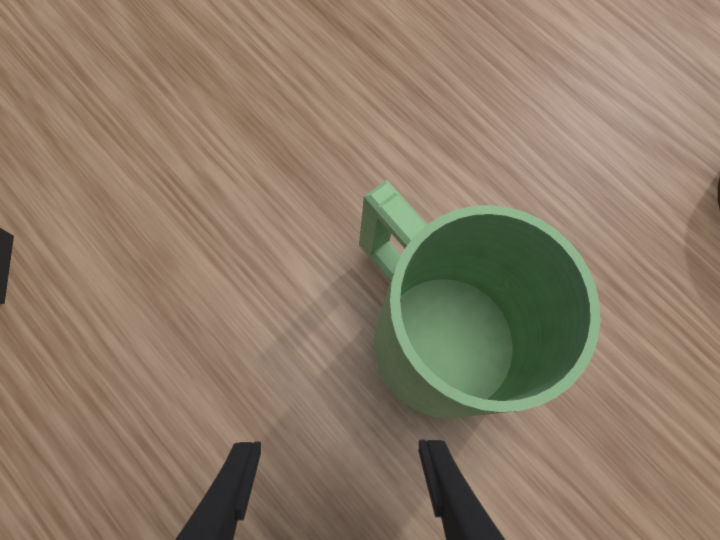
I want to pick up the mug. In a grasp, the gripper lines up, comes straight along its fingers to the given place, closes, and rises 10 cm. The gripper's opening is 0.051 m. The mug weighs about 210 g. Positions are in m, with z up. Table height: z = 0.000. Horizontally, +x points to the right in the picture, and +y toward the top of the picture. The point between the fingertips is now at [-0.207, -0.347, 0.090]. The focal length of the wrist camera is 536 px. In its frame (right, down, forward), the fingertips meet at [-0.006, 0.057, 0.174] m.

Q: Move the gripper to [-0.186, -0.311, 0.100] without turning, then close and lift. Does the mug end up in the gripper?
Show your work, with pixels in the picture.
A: Open fingertips: [325, 330] and [480, 330]
Their height above the table: 0.100 m
Way in: clear.
Between the pads: nothing. They close 0.008 m short of it.
Answer: No

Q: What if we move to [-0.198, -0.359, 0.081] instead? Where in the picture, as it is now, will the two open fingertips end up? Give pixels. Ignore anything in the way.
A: [288, 486] and [441, 483]

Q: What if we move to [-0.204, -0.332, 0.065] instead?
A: [280, 404] and [415, 403]
